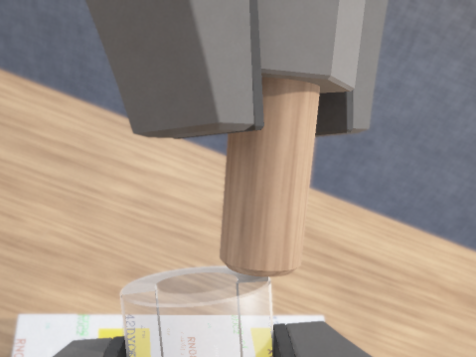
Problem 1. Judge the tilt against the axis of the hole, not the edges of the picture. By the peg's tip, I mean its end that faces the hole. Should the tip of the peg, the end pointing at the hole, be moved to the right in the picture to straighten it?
Yes
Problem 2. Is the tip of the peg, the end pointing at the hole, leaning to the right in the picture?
No
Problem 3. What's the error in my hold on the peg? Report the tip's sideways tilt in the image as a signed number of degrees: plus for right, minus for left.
-8°
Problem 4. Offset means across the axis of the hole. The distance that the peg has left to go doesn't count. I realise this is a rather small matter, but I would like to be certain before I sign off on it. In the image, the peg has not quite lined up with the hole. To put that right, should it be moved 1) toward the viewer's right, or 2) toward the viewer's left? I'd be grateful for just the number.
2
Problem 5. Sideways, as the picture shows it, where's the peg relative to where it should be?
Too far right
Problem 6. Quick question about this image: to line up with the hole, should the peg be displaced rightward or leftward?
It should be displaced leftward.
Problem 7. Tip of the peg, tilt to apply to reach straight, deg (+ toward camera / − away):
3°
